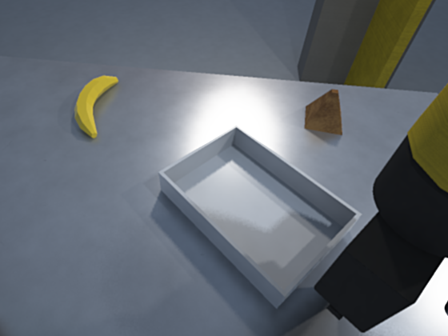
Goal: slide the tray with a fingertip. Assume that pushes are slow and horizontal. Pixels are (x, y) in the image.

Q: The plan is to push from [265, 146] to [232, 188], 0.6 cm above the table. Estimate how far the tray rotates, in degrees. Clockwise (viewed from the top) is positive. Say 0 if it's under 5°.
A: -22

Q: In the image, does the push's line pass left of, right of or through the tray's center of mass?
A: Left of it

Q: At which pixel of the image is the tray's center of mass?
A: [252, 204]

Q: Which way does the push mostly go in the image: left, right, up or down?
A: down
